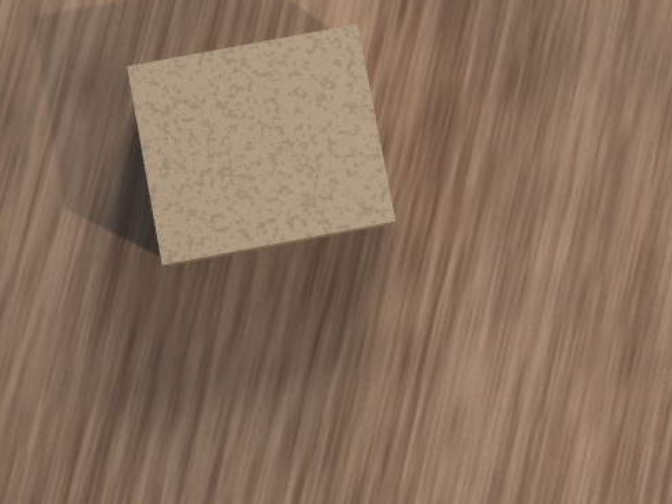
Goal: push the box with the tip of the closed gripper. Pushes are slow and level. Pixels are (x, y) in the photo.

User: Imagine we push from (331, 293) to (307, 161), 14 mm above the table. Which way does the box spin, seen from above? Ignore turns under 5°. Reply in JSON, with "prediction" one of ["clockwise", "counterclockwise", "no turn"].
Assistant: {"prediction": "counterclockwise"}
